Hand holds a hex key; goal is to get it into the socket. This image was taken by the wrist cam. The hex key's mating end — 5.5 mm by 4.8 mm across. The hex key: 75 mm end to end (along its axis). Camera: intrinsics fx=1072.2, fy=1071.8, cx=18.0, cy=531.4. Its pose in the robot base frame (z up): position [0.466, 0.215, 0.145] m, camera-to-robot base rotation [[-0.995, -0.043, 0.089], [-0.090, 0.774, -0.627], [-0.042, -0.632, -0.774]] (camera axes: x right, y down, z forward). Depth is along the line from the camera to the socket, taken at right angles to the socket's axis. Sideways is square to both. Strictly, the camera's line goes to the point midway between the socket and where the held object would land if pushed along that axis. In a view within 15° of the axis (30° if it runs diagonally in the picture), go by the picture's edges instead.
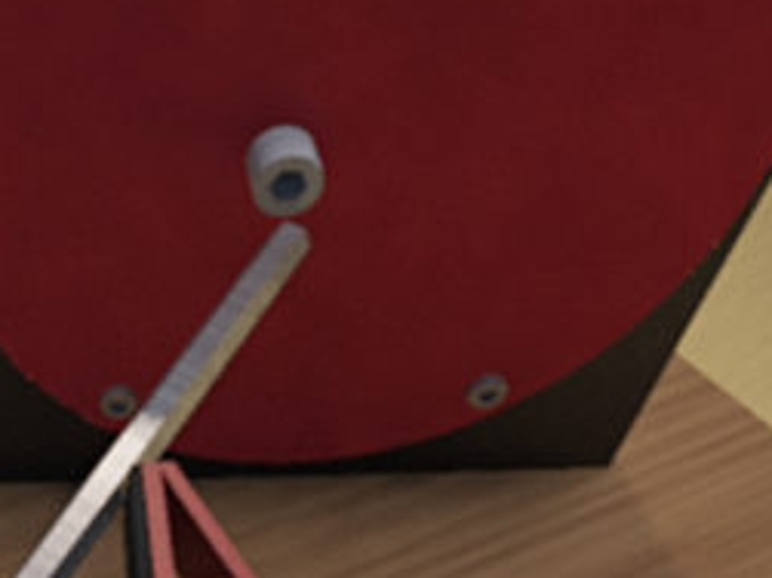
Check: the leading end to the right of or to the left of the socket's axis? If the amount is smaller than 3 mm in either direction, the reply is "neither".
neither
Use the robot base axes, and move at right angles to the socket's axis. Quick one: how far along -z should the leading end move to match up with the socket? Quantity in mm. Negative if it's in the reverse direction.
-0.6
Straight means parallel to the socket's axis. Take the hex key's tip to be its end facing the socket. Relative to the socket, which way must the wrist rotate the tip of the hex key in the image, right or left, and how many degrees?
Left, 31 degrees
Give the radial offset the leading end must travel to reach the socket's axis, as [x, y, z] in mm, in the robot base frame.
[-1.1, -0.1, 0.6]
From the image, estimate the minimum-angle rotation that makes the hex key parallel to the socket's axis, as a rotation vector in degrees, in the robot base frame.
[3, 0, 33]
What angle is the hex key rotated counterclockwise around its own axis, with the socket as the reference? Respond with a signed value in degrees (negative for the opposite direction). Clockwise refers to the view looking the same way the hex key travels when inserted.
-2
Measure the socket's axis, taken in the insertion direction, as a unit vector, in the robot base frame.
[0.09, -1.00, 0.00]
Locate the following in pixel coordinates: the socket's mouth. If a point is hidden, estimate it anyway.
(288, 186)
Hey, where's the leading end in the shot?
(292, 237)
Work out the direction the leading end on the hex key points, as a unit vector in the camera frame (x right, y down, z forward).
[0.54, -0.69, 0.48]
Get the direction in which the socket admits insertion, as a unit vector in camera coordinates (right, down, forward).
[0.00, -0.77, 0.63]
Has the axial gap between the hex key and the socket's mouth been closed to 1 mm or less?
No
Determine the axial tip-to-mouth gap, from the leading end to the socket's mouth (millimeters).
11.4
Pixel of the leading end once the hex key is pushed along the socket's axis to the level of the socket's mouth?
(279, 190)
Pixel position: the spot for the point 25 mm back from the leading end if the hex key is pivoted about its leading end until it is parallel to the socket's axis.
(324, 359)
